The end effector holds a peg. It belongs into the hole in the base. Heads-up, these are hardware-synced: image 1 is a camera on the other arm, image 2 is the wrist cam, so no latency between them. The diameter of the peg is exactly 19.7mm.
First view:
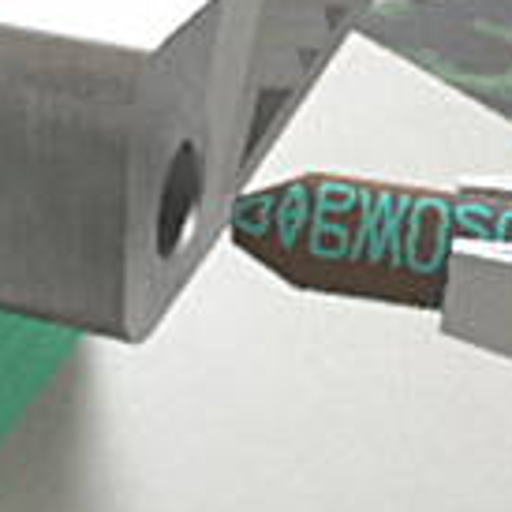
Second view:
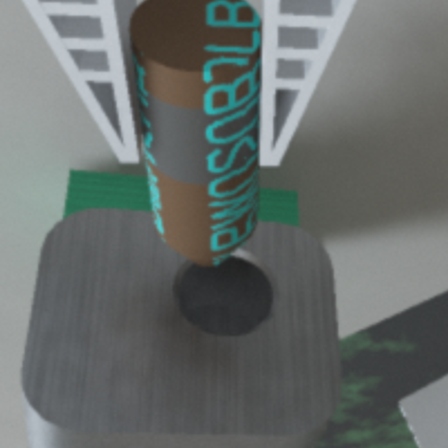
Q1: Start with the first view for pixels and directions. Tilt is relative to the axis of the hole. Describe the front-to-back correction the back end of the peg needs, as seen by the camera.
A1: Leaning toward the camera
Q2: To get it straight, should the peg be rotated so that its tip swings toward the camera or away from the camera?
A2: Away from the camera
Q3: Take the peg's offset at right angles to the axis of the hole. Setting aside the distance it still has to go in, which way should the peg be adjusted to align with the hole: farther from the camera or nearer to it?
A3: Nearer
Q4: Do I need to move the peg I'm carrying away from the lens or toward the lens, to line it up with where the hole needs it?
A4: I need to move it toward the lens.
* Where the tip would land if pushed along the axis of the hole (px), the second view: (204, 271)
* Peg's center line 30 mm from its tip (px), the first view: (414, 247)
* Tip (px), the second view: (208, 251)
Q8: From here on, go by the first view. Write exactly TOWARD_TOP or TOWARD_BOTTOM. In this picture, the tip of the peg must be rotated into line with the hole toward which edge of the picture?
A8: TOWARD_TOP
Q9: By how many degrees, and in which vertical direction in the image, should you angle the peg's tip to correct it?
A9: 4° up
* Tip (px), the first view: (233, 219)
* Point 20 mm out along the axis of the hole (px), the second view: (240, 233)
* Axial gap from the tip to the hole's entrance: 7.5 mm
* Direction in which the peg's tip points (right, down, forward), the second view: [-0.13, 0.59, 0.80]
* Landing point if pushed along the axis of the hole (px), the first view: (190, 210)
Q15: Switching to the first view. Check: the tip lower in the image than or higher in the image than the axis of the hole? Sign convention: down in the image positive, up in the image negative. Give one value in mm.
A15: 1.3
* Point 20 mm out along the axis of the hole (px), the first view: (300, 226)
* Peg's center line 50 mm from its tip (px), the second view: (198, 66)
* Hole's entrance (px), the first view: (181, 200)
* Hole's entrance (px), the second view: (227, 290)
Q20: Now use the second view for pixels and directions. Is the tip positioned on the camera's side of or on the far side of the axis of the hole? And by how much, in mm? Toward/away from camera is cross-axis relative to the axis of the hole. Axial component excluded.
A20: Far side, 3.5 mm
